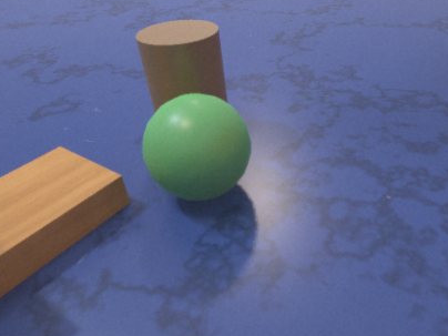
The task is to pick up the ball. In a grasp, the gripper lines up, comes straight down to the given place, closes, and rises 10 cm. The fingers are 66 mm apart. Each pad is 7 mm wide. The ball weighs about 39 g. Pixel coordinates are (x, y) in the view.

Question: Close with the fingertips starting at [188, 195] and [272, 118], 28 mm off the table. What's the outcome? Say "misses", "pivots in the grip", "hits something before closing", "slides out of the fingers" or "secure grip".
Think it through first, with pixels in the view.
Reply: Way in: clear.
The fingers overlap it by 13 mm from their tips.
They meet a corner or a slope.
That's too steep for friction to hold.
Answer: slides out of the fingers
